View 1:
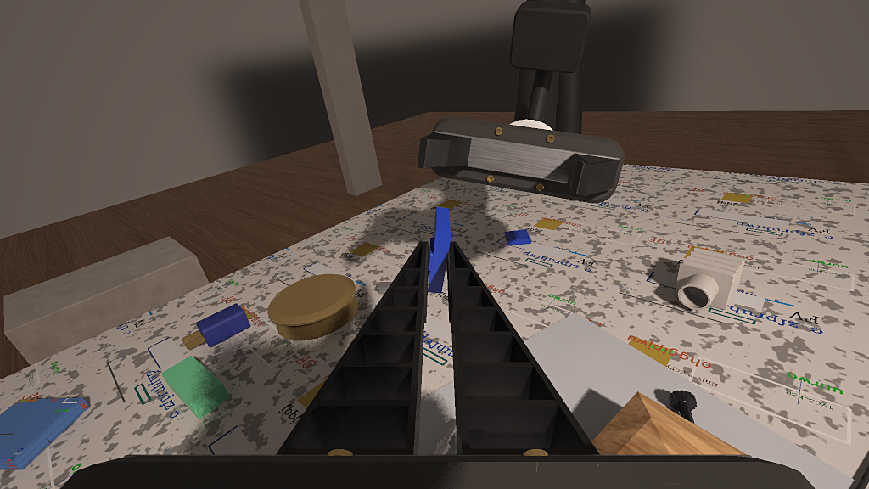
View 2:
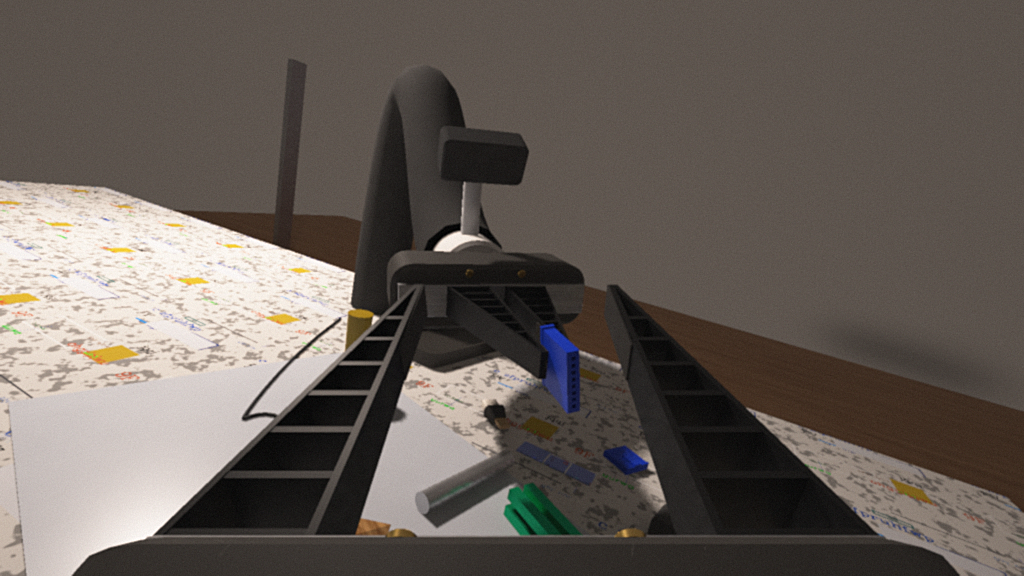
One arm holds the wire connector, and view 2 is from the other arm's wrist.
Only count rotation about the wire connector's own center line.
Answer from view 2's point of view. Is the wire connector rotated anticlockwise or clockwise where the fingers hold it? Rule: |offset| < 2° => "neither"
anticlockwise
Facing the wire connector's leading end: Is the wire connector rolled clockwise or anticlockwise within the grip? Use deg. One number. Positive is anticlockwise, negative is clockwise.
+8
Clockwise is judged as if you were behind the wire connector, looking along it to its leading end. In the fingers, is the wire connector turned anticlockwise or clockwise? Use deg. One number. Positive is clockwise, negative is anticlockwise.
+8
